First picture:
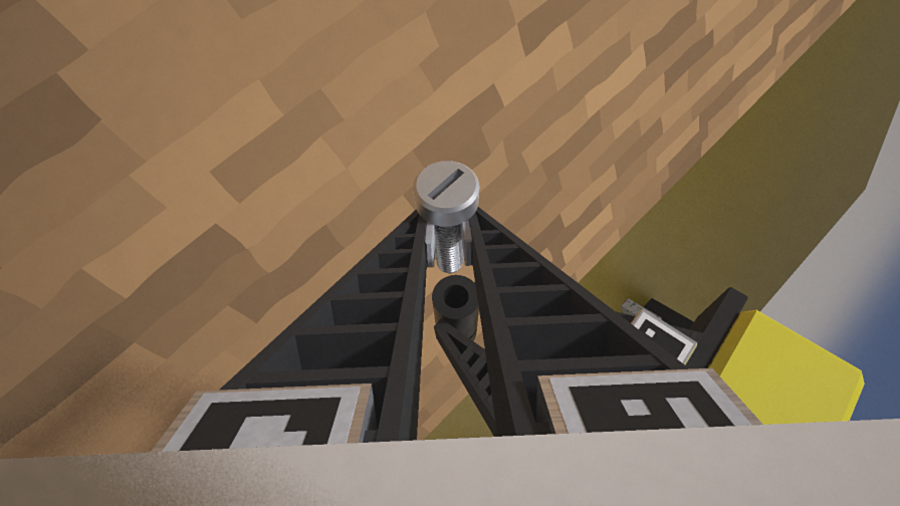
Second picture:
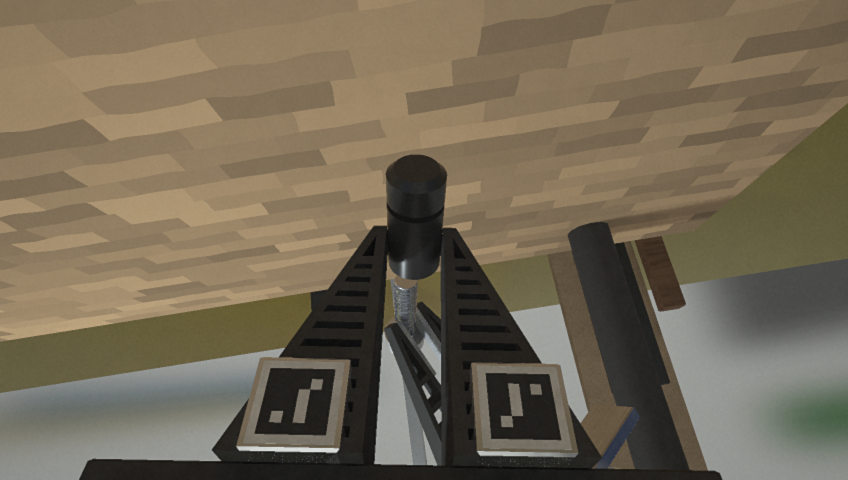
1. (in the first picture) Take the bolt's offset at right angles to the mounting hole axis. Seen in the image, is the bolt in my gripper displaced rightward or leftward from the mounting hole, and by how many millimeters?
Leftward, 2 mm

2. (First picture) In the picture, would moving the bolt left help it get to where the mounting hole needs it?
No

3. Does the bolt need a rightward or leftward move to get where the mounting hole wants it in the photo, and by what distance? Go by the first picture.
Rightward, 2 mm

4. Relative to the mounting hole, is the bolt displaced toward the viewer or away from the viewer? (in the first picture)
Away from the viewer

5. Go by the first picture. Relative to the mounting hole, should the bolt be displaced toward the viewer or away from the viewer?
Toward the viewer
